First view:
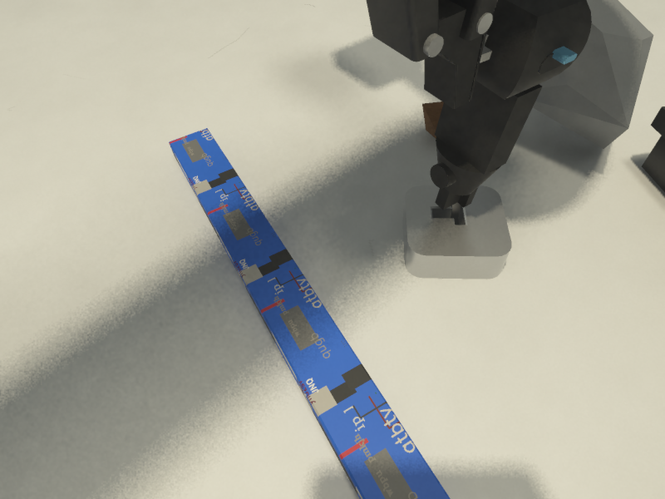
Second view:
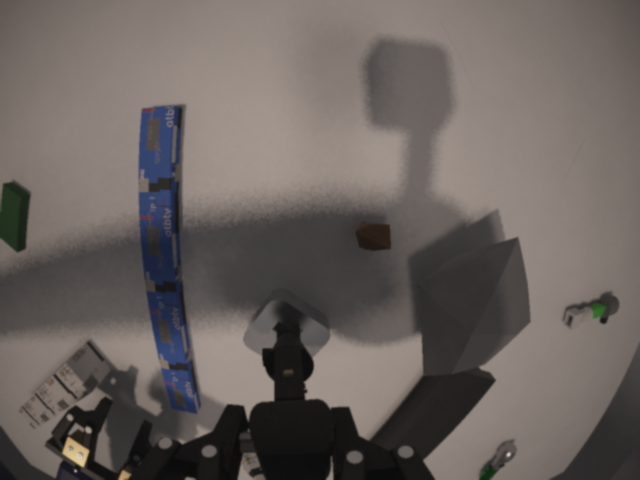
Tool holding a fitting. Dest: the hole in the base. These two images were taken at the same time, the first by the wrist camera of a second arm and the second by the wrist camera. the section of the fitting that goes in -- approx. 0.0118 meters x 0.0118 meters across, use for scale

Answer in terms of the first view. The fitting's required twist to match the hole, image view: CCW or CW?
CW
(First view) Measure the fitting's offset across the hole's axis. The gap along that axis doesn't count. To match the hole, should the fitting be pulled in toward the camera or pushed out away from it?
Pulled in
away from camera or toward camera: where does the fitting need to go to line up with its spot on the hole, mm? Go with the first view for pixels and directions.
toward camera, 2.6 mm
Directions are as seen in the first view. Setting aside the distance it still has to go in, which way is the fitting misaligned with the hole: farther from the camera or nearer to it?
Farther
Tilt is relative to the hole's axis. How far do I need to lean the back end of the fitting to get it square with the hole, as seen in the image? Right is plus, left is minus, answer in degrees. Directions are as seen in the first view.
-6.1°
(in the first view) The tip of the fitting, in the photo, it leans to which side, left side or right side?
left
